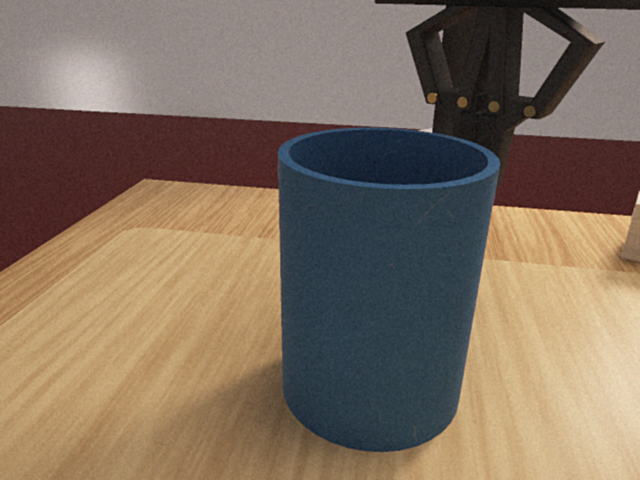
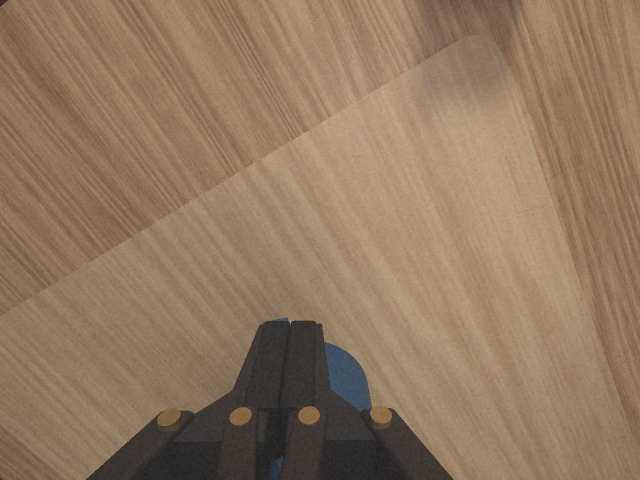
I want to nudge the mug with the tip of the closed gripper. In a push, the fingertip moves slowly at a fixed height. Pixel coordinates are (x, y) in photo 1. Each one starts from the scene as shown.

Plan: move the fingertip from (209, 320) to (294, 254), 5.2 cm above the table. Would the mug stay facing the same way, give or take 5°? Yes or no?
No

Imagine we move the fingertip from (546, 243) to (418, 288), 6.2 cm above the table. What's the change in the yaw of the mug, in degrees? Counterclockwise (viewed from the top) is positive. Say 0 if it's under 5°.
-46
